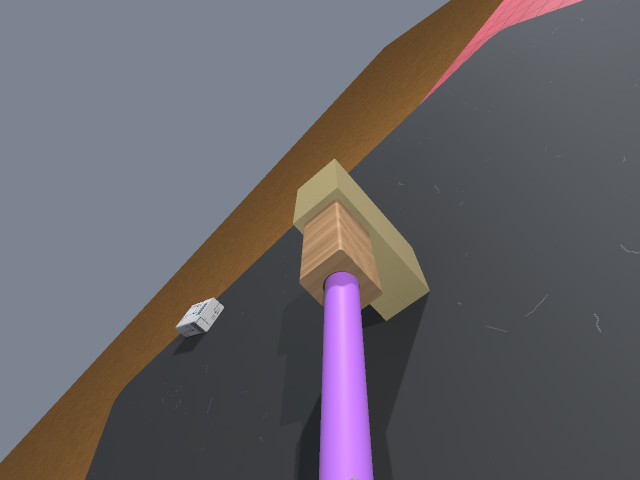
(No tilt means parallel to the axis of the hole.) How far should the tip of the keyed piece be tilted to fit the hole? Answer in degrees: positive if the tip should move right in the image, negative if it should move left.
-1.9°
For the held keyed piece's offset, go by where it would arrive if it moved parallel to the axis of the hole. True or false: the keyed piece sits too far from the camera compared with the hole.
False
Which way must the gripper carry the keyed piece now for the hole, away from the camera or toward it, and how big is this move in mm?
Away from the camera, 1.0 mm.
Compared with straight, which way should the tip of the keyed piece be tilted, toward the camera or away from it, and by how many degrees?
Away from the camera, 6.0°
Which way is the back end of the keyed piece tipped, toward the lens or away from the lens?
Away from the lens
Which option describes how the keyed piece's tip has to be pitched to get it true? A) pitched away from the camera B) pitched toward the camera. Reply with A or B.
A
